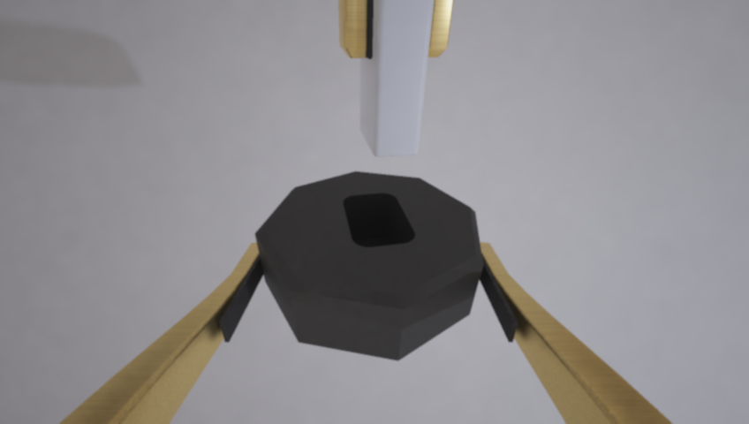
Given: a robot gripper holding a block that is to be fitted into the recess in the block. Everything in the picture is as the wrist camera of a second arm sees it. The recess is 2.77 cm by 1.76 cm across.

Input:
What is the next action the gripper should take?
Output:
It's lined up and straight, so slide it straight in.

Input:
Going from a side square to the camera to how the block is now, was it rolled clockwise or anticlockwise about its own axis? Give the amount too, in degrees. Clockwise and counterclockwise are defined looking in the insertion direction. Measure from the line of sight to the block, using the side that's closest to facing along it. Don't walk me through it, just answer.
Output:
15° anticlockwise

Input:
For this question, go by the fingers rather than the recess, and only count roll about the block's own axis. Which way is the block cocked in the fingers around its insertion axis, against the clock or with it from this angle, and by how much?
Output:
With the clock, 4°

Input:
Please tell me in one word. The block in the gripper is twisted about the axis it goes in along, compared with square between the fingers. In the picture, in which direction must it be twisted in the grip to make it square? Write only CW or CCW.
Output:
CCW

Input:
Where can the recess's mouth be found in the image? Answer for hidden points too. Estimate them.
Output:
(376,216)

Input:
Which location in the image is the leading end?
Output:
(386,140)

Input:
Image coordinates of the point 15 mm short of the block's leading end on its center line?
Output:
(389,79)

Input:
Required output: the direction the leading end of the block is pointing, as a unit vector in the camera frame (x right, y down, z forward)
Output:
[-0.03, 0.84, 0.54]

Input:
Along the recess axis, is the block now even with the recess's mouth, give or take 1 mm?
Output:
No

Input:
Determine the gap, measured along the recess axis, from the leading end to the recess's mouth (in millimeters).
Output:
23.3

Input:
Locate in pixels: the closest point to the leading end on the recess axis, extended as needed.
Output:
(379,141)

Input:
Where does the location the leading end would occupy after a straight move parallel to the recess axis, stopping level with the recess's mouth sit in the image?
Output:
(382,215)
